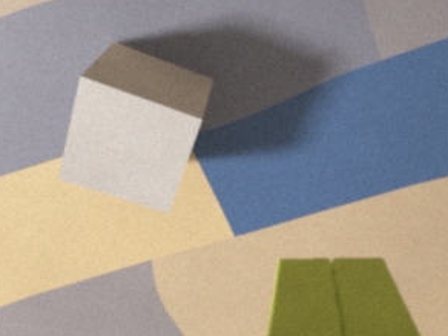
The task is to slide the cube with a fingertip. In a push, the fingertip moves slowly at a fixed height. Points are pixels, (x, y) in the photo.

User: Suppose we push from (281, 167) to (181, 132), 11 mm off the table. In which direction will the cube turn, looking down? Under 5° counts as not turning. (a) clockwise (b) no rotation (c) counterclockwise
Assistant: b
